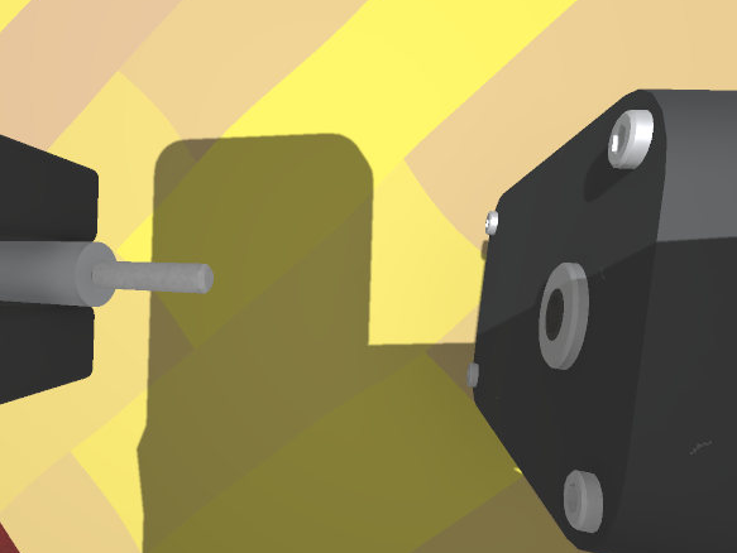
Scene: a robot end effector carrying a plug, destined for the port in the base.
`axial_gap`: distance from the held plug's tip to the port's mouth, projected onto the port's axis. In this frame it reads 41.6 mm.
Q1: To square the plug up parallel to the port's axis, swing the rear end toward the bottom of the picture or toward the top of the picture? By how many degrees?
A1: 4 degrees up
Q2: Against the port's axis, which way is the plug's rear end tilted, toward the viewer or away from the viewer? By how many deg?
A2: 6 degrees away
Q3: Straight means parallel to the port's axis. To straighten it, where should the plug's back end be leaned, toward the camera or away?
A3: It should be leaned toward the camera.
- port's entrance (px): [554, 314]
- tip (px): [208, 278]
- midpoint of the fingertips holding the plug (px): [47, 272]
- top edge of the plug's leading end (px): [209, 268]
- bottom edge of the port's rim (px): [552, 333]
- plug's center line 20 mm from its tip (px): [86, 274]
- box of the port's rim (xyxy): [548, 295, 561, 333]
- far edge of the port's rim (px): [548, 314]
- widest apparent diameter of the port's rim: 38 px
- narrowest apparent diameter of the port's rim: 12 px
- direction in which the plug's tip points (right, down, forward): [0.94, 0.04, -0.35]
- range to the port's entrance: 6.5 cm
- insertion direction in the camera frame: [0.96, 0.12, -0.25]
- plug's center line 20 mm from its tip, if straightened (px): [78, 262]
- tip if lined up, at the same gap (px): [211, 273]
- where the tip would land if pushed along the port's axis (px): [555, 321]
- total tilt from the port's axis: 7 degrees
